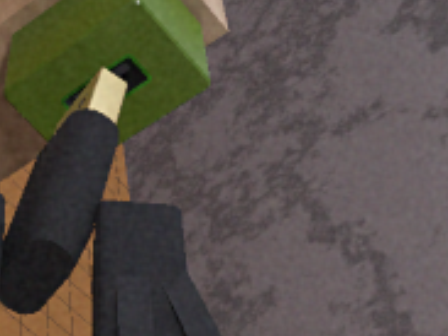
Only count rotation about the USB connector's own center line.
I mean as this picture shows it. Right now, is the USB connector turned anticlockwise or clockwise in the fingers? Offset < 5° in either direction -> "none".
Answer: Clockwise
